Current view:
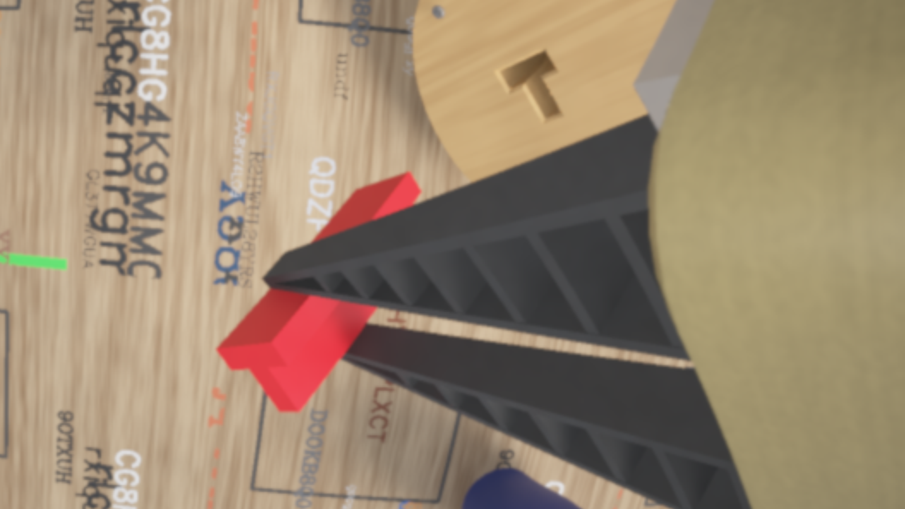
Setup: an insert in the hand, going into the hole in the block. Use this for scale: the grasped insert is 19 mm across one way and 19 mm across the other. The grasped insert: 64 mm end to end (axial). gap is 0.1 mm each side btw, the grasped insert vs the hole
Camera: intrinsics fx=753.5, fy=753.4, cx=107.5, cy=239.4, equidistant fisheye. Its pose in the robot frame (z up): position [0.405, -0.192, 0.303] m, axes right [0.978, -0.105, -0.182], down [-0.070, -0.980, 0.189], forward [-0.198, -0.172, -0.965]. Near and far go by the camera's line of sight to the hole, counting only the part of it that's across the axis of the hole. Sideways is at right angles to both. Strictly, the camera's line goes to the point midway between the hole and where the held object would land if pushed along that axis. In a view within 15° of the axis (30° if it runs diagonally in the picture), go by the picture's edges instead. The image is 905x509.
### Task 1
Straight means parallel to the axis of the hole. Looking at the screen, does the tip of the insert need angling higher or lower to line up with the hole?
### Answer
Lower
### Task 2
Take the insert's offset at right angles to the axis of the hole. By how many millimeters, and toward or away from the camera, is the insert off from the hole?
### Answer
12 mm away from the camera.
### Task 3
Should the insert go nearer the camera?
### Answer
Yes
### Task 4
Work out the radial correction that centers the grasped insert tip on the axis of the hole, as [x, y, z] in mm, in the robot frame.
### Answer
[6.2, 3.6, 9.9]
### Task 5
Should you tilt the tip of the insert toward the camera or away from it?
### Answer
toward
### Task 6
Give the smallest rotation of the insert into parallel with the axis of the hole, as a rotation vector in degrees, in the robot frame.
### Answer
[2, -8, -3]
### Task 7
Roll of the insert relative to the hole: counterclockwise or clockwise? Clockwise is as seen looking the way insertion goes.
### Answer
Clockwise
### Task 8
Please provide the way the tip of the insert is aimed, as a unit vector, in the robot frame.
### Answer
[0.59, 0.42, -0.69]
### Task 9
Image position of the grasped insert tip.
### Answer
[400, 210]
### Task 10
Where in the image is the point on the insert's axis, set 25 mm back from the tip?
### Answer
[355, 268]
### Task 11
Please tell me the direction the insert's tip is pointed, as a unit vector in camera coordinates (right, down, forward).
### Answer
[0.66, -0.58, 0.48]
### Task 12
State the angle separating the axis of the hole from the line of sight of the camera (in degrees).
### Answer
37
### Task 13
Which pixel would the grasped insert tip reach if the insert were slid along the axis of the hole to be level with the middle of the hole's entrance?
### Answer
[507, 102]
